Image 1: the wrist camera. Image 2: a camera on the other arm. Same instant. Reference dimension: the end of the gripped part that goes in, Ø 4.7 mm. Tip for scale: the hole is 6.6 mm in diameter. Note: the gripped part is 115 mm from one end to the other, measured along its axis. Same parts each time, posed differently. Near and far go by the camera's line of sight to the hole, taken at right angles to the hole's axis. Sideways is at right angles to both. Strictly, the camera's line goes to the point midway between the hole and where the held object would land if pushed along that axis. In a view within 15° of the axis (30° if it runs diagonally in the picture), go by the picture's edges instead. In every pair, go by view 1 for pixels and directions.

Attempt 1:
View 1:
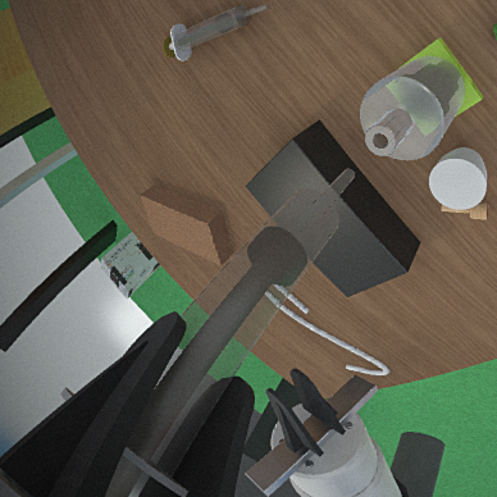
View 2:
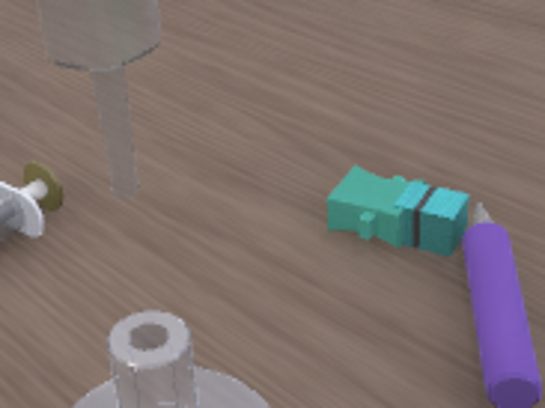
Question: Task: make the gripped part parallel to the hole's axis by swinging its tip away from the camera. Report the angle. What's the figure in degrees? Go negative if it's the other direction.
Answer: 0

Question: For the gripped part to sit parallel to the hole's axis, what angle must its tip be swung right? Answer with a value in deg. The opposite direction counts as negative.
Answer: 0

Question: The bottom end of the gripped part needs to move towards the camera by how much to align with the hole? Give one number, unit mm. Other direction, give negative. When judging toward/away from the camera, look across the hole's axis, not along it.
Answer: 0
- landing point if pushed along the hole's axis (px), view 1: [380, 141]

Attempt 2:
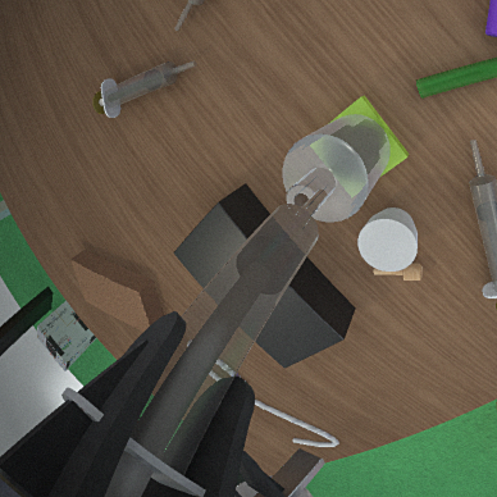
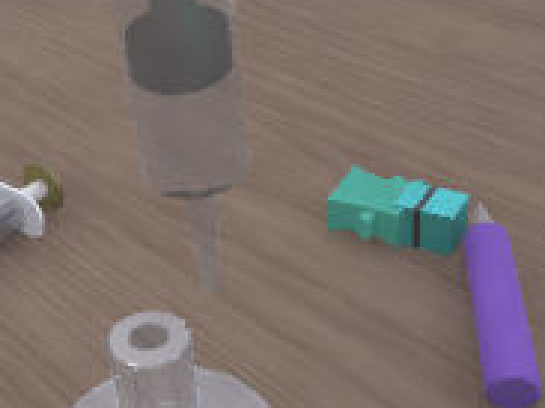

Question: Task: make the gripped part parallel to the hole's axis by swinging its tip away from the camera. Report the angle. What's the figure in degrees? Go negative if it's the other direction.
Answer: 3

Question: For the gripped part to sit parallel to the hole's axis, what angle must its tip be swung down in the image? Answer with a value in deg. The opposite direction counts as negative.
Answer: 2

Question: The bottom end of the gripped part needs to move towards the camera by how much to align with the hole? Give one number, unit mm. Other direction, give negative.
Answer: -11
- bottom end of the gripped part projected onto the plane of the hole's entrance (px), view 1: [326, 188]
